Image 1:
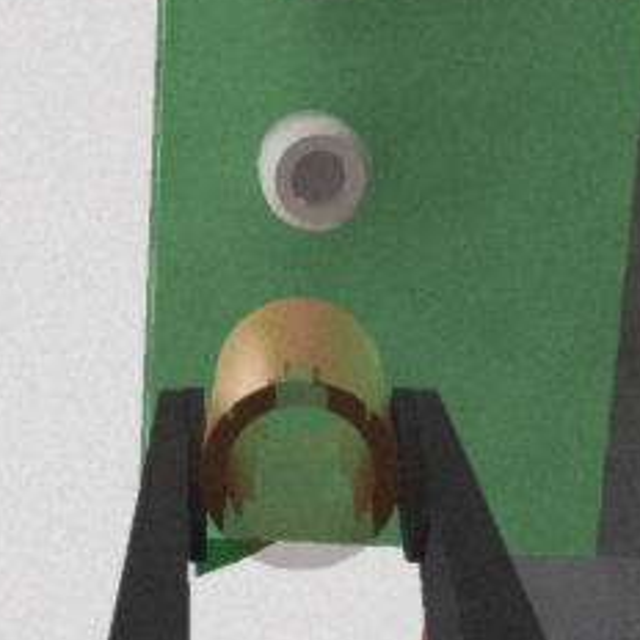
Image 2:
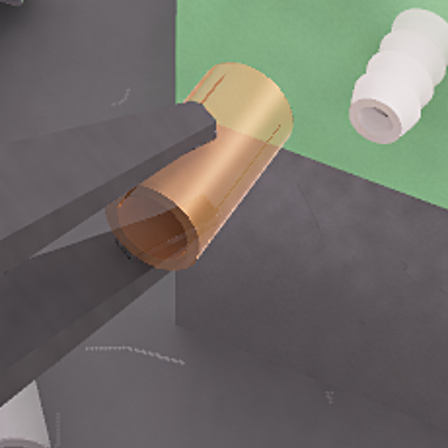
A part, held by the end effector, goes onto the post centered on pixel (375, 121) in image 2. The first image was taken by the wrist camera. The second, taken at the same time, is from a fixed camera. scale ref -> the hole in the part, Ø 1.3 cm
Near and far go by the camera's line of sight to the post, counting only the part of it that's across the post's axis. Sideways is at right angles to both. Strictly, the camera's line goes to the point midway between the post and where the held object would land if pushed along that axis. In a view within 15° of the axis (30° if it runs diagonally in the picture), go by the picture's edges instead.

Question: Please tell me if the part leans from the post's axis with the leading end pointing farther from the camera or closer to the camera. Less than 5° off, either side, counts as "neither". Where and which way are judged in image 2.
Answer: neither
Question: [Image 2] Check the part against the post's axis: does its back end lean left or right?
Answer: left
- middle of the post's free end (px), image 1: (319, 179)
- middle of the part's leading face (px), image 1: (298, 377)
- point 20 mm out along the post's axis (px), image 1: (330, 198)
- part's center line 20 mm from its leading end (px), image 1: (299, 431)
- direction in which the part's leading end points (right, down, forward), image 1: [0.08, -0.28, 0.96]
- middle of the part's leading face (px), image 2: (248, 105)
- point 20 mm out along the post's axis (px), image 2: (329, 198)
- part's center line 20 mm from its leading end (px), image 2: (192, 176)
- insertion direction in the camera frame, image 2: [0.39, -0.76, 0.52]
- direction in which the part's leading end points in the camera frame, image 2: [0.44, -0.72, 0.54]
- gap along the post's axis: 8.0 mm
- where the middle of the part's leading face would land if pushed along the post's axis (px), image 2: (267, 75)
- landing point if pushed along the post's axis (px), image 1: (296, 362)
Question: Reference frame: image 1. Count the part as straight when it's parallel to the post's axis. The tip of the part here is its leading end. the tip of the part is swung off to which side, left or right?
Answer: right
